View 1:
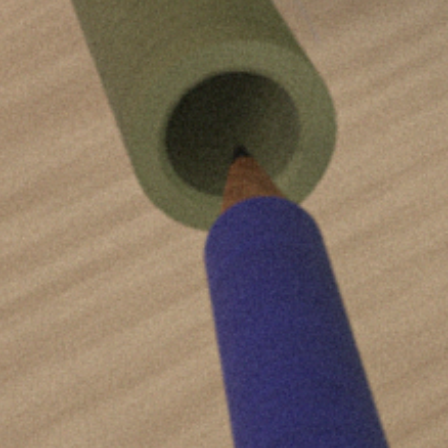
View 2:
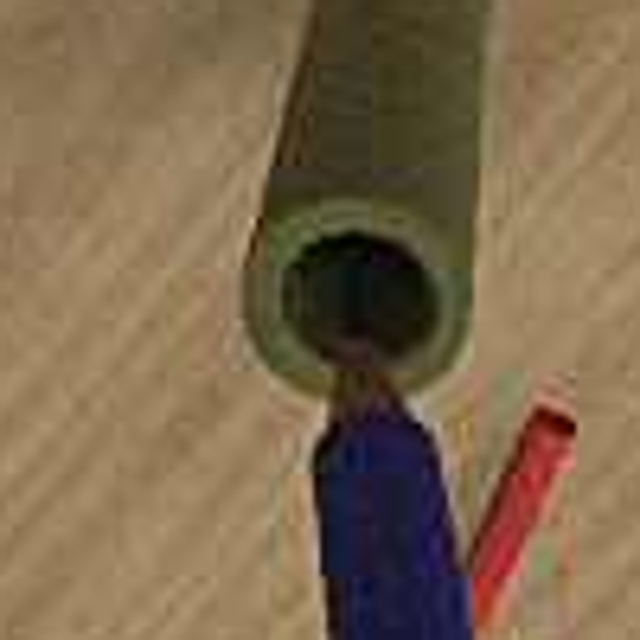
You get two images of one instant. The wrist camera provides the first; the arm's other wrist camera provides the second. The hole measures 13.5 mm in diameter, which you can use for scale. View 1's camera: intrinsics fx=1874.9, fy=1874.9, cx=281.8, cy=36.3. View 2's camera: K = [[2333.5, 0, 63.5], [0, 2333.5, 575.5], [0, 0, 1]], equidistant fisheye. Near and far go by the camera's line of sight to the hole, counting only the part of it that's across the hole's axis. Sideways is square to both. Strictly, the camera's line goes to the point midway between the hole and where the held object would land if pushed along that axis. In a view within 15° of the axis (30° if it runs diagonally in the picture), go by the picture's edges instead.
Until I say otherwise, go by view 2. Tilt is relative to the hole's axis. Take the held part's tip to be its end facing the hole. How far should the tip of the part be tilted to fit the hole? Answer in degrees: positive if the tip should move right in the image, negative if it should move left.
+8.6°
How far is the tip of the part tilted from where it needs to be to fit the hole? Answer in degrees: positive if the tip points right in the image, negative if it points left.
-8.6°
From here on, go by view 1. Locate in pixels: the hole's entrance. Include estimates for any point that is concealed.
(235, 138)
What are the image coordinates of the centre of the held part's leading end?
(239, 149)
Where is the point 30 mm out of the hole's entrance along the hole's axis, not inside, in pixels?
(310, 289)
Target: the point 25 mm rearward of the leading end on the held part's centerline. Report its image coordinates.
(265, 256)
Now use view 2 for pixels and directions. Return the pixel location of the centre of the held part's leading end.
(352, 316)
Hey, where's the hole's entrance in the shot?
(355, 305)
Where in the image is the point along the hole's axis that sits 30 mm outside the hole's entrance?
(326, 485)
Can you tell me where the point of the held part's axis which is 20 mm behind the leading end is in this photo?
(371, 436)
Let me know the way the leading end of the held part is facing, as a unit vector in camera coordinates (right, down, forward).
[0.03, -0.57, 0.82]
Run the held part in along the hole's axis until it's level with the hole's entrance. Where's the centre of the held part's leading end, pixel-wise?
(354, 304)
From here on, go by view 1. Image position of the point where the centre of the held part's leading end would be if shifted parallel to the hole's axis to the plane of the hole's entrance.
(234, 139)
